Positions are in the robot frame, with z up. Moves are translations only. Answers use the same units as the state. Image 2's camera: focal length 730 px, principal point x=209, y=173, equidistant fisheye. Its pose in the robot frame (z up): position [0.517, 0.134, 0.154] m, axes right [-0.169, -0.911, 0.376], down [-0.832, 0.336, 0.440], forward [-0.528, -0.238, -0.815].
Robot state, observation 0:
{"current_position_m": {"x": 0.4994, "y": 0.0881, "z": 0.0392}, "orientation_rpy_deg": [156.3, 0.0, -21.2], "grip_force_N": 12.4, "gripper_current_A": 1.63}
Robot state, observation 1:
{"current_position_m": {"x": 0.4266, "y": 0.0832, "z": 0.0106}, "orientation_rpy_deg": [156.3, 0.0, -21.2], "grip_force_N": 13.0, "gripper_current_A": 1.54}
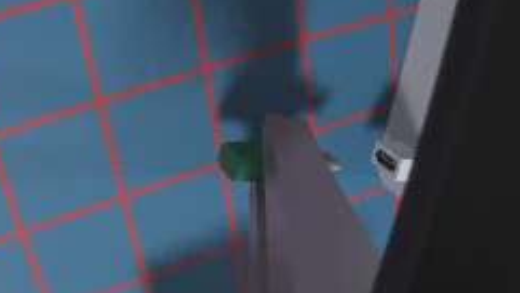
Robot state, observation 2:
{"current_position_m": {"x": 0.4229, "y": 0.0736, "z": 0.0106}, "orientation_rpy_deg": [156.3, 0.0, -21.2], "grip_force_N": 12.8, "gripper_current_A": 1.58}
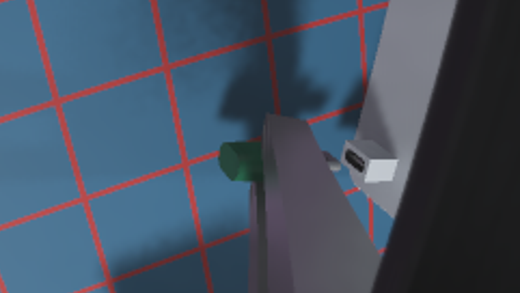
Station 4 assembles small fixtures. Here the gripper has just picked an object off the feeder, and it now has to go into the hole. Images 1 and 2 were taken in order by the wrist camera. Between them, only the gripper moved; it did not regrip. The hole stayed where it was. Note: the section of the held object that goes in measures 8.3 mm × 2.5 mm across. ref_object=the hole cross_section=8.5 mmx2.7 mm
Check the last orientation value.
[156.3, 0.0, -21.2]
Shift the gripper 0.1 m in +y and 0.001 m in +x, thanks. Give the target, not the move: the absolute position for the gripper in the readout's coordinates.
{"x": 0.4239, "y": 0.1736, "z": 0.0106}
